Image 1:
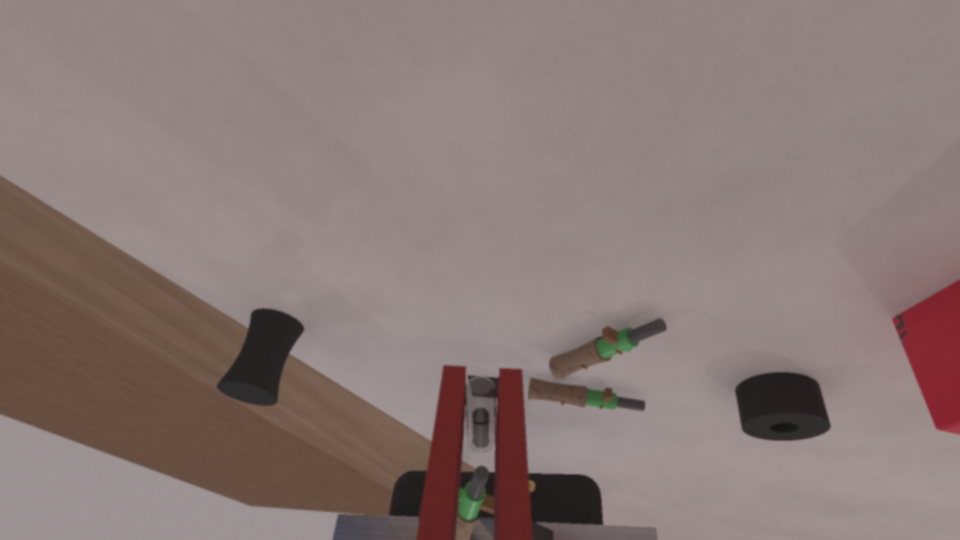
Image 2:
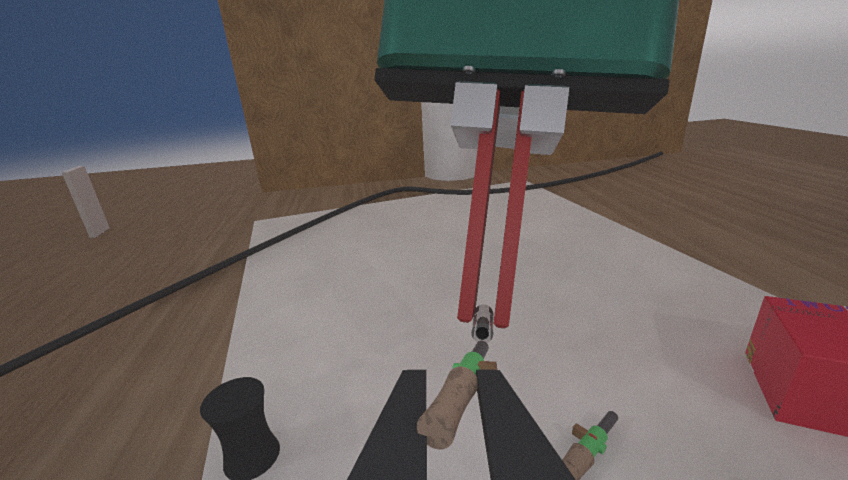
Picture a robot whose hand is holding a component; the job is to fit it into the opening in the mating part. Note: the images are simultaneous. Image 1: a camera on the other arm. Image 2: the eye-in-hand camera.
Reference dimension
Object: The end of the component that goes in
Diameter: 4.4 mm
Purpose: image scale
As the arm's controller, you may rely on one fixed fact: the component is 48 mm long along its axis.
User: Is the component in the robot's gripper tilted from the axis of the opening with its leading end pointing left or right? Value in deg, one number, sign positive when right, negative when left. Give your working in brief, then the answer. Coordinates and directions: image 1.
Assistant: Leading end at (482, 472)
30 mm back along its center line: (465, 516)
If it were straight, that would be at (482, 520)
The difference has a component of 16.8 px left
At about 2.95 px/mm, that's 16.8 / 2.95 = 5.7 mm
Its back end leans asin(5.7 / 30) = 11° that way, so its leading end points right
=> 11

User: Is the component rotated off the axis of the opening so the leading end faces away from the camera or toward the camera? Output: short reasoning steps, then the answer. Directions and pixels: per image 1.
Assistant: Leading end at (482, 472)
30 mm back along its center line: (465, 516)
If it were straight, that would be at (482, 520)
The difference has a component of 3.8 px away from the camera
At about 2.95 px/mm, that's 3.8 / 2.95 = 1.3 mm
Its back end leans asin(1.3 / 30) = 2° that way, so its leading end points toward the camera
=> toward
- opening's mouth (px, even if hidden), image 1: (481, 440)
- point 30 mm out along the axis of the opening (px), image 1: (481, 495)
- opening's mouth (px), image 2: (482, 333)
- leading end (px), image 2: (482, 346)
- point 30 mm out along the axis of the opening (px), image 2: (479, 370)
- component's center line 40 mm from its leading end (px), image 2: (446, 411)
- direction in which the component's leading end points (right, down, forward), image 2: [0.36, -0.15, 0.92]
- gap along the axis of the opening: 14.7 mm
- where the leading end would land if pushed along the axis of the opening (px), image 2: (483, 330)
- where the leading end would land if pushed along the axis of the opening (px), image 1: (481, 443)

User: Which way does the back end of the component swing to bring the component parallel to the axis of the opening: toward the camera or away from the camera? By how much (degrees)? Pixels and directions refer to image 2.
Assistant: toward, 1°

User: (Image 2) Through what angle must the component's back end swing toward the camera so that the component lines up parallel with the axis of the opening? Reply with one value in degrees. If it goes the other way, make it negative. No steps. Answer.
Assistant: 1
